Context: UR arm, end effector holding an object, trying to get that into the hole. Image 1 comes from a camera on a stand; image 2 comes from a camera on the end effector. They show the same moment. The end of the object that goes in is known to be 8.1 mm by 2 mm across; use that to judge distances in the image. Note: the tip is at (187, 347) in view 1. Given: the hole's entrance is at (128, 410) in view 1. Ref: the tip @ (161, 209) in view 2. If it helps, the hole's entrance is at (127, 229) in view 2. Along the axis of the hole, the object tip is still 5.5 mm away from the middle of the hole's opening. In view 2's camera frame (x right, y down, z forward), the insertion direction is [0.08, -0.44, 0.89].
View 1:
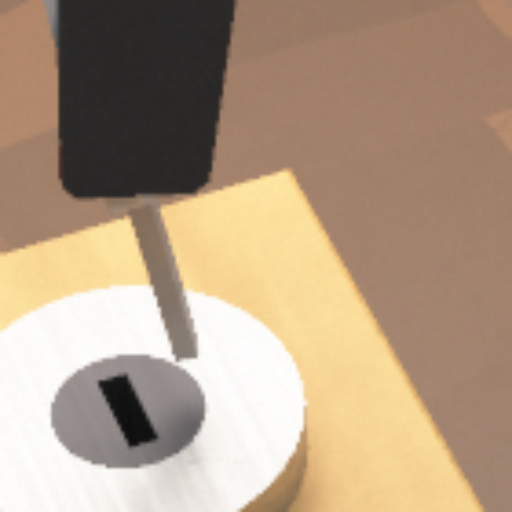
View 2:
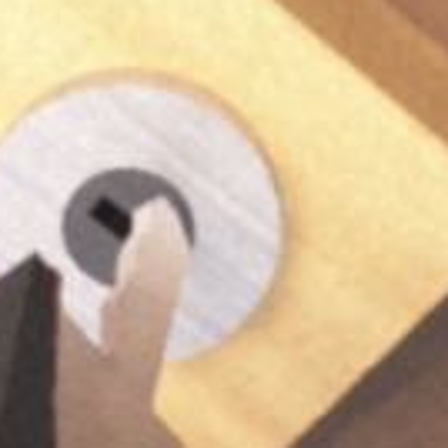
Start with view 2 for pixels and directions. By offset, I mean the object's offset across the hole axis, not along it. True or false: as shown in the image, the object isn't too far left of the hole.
True
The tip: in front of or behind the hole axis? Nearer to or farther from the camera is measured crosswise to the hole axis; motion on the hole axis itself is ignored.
in front
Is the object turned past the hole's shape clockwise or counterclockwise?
clockwise
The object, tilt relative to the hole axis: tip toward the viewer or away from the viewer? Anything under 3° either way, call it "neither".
toward
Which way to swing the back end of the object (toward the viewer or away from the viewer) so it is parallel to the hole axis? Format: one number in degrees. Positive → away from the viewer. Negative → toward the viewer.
-8.5
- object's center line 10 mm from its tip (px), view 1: (165, 275)
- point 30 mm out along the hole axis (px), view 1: (102, 166)
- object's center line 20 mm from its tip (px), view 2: (131, 321)
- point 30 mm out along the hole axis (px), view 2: (102, 364)
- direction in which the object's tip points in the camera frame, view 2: [0.16, -0.55, 0.82]
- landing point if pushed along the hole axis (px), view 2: (164, 188)
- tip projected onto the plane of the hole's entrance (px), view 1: (191, 390)
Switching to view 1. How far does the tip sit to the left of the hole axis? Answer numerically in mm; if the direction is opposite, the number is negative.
-5.9
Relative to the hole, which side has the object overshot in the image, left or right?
Right
